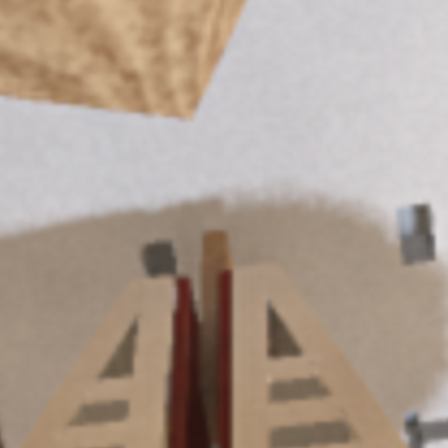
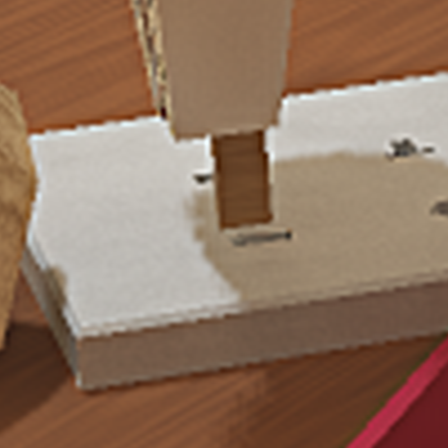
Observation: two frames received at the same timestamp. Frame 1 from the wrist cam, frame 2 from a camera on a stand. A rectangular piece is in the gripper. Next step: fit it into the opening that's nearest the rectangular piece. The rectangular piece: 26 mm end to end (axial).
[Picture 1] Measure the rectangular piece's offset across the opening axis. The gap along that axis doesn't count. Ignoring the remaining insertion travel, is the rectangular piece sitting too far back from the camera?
No.
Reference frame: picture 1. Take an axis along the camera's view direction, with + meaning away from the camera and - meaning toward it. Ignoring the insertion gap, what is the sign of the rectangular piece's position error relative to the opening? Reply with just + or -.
-
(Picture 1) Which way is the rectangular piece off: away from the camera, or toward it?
toward
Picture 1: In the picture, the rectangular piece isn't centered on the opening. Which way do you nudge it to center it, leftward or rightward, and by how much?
Leftward, 6 mm
